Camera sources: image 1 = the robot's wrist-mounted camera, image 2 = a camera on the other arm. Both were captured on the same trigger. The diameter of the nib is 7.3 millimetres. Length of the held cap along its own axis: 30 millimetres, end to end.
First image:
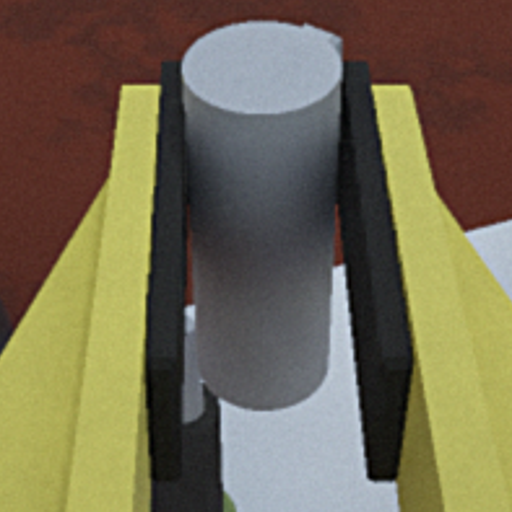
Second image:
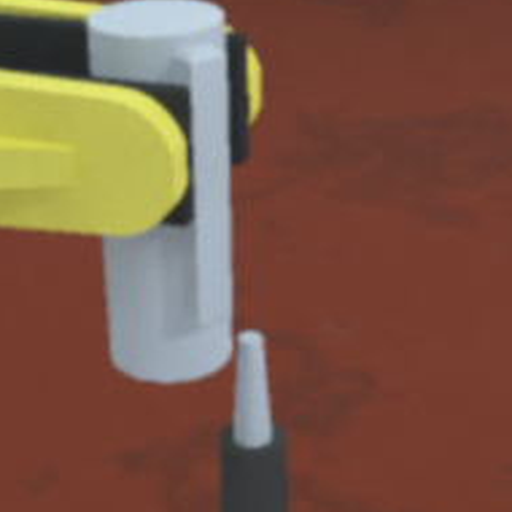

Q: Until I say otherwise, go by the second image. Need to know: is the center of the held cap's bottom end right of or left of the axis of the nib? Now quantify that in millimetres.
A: left, 7.3 mm
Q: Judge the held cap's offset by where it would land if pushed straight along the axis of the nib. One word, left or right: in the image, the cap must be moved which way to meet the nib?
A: right
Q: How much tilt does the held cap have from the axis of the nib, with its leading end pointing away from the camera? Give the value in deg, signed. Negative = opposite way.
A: -1.3
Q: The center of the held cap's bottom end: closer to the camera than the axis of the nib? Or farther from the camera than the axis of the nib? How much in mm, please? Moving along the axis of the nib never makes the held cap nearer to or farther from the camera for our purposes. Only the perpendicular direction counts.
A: closer, 4.4 mm
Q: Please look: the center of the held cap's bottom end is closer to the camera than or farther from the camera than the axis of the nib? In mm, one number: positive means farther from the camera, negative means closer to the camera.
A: -4.4
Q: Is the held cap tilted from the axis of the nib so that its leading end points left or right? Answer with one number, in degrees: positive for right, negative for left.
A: -0.5
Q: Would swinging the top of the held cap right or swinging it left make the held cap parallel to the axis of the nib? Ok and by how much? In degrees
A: left, 0.5 deg
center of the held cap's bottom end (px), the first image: (263, 362)
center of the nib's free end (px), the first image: (182, 324)
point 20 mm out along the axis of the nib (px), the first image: (177, 143)
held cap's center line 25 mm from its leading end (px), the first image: (261, 123)
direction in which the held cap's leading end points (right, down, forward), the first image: [0.03, 0.78, 0.63]
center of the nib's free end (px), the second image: (250, 337)
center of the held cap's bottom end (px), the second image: (171, 354)
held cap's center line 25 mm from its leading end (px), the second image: (158, 79)
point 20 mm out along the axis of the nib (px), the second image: (245, 129)
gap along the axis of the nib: 1.0 mm
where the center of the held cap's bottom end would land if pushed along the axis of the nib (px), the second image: (171, 364)
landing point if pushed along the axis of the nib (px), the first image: (262, 369)
